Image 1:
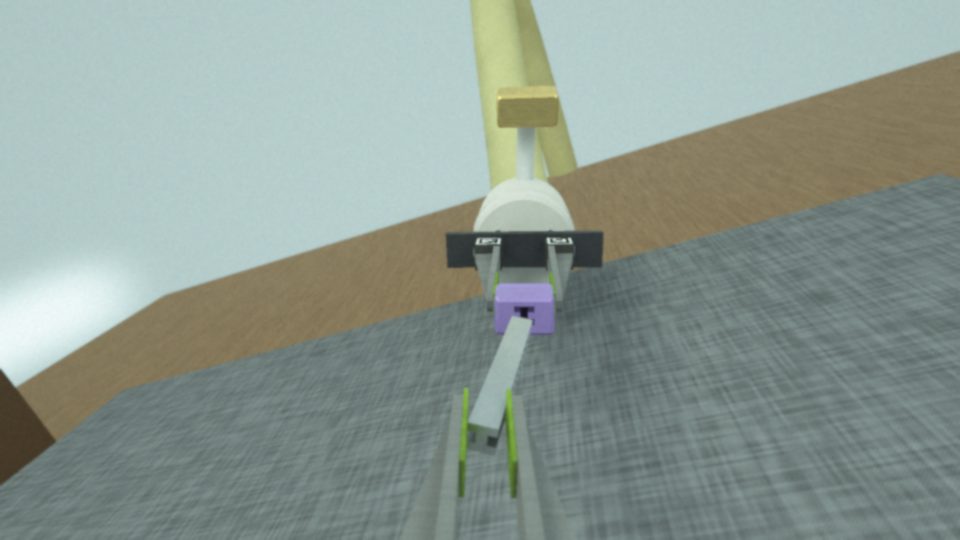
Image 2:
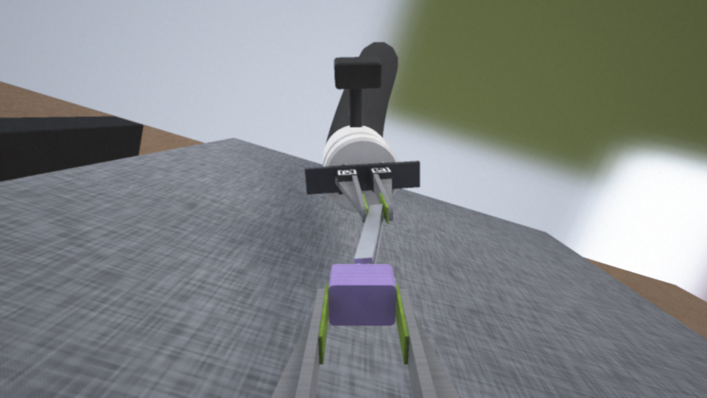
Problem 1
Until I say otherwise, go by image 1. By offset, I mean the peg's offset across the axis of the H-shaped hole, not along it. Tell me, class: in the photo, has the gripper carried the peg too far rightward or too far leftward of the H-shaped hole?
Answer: It has carried it too far leftward.

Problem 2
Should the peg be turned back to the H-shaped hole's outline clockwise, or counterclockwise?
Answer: counterclockwise

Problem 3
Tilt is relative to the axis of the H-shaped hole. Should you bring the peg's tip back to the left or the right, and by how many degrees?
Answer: The left, 8°

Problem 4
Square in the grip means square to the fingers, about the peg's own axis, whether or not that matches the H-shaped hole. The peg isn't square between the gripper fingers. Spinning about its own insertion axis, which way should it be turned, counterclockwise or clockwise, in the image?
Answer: counterclockwise

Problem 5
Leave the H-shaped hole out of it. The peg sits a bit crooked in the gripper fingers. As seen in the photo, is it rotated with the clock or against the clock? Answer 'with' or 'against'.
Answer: with
